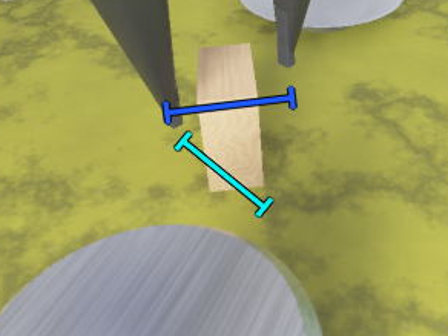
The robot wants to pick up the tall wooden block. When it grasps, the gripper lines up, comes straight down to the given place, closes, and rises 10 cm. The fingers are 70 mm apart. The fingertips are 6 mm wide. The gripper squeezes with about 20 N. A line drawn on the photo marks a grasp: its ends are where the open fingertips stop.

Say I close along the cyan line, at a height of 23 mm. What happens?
A finger catches its edge, and pushes it aside.
